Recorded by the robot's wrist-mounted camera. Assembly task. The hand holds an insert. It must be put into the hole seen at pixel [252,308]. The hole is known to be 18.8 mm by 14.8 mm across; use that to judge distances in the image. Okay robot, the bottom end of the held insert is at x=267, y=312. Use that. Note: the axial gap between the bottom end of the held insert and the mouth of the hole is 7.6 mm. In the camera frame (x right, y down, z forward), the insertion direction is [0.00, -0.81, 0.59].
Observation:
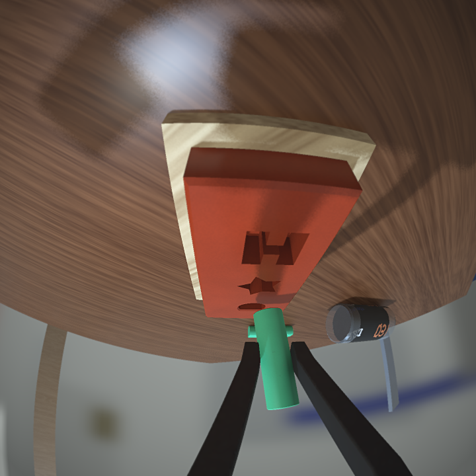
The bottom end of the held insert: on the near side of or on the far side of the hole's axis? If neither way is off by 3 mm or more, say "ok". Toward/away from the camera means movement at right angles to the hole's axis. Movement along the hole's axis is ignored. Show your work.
Tip at x=267, y=312, hole at x=252, y=308
Gap along the axis ≈ 7.6 mm
Pushed straight in, it lands at x=266, y=301
Its miss has a component of 5.8 px to the near side
Scale that way ≈ 0.49 px/mm
Offset = 5.8 / 0.49 = 11.8 mm
Answer: near side
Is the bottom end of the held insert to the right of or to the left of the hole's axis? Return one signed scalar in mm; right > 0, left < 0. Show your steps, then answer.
Tip at x=267, y=312, hole at x=252, y=308
Gap along the axis ≈ 7.6 mm
Pushed straight in, it lands at x=266, y=301
Its miss has a component of 15.2 px right
Scale that way ≈ 1.5 px/mm
Offset = 15.2 / 1.5 = 10.1 mm
Answer: 10.1
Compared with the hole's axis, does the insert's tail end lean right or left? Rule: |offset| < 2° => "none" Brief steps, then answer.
Tip at x=267, y=312
50 mm back along its center line: x=280, y=390
If it were straight, that would be at x=271, y=391
The difference has a component of 9.6 px right
At about 1.75 px/mm, that's 9.6 / 1.75 = 5.5 mm
Its tail end leans asin(5.5 / 50) = 6° that way, so its tip points left
Answer: right
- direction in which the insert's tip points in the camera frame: [-0.11, -0.79, 0.60]
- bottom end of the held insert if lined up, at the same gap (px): x=252, y=318
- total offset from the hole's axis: 15.5 mm
